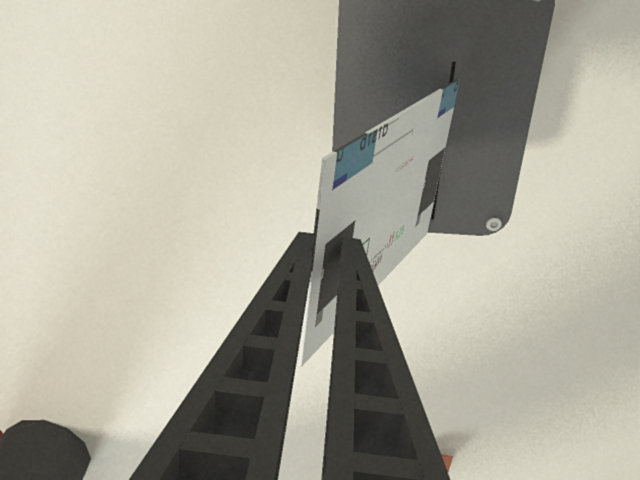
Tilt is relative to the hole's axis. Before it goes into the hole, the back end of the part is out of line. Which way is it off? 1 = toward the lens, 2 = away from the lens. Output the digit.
1

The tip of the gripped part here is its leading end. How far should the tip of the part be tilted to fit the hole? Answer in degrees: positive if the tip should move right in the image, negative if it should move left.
-23°

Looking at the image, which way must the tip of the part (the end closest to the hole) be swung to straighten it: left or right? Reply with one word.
left

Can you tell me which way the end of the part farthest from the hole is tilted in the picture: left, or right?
Left

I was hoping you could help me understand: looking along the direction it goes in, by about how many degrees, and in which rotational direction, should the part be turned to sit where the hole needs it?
4° counterclockwise

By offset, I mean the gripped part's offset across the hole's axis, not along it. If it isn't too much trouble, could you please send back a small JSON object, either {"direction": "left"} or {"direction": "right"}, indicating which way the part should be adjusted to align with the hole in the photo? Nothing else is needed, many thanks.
{"direction": "right"}

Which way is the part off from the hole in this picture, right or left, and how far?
Left, 1.5 mm

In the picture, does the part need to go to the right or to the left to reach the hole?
It needs to go to the right.

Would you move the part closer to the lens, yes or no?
Yes
